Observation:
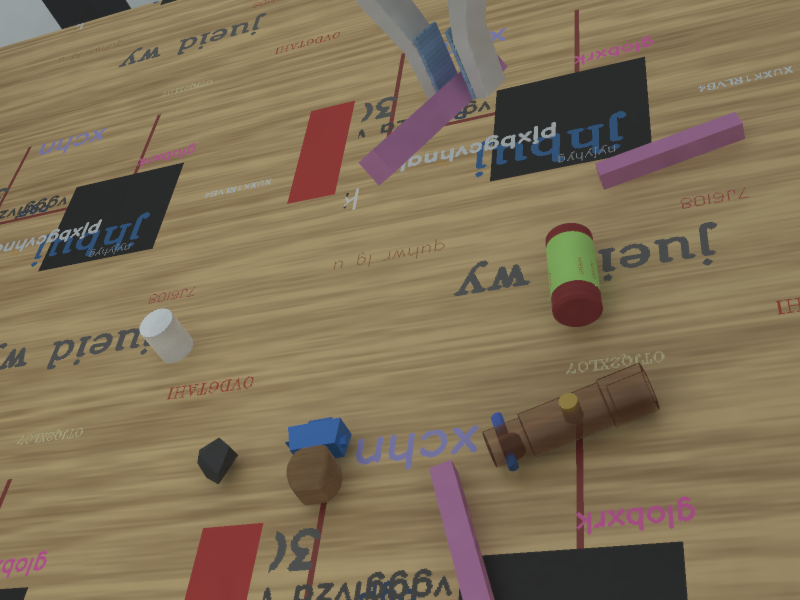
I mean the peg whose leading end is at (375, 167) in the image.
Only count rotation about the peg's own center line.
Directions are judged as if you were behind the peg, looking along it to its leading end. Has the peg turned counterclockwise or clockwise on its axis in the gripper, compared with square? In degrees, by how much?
clockwise, 24 degrees
